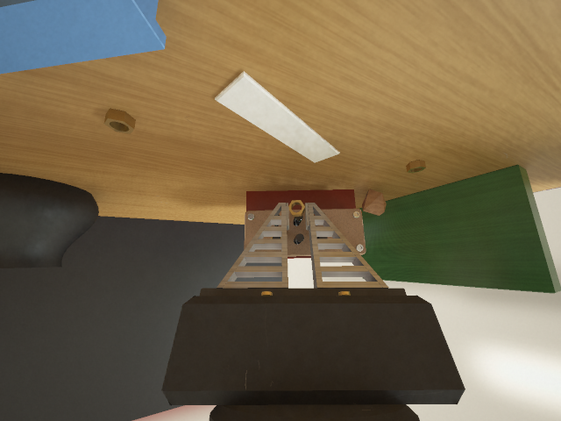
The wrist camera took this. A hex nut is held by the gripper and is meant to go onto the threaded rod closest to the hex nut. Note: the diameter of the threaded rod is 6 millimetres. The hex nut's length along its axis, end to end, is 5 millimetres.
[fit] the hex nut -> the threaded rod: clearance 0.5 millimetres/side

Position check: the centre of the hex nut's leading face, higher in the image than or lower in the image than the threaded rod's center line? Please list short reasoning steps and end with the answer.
Leading end at (297, 209), threaded rod at (299, 216)
Gap along the axis ≈ 12.2 mm
Pushed straight on, it lands at (295, 213)
Its miss has a component of 3.1 px up in the image
Scale that way ≈ 1.36 px/mm
Offset = 3.1 / 1.36 = 2.3 mm
So: higher
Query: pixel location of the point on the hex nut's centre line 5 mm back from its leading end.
(296, 207)
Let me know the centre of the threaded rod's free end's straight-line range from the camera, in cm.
15.0 cm
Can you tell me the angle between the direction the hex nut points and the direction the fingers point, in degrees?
71 degrees
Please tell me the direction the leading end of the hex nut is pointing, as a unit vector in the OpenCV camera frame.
[0.19, 0.26, 0.95]
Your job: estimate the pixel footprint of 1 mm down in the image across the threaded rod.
1.4
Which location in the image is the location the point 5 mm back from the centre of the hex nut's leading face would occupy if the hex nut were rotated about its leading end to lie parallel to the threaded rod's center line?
(297, 207)
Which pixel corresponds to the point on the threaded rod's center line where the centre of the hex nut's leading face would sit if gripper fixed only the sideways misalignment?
(300, 212)
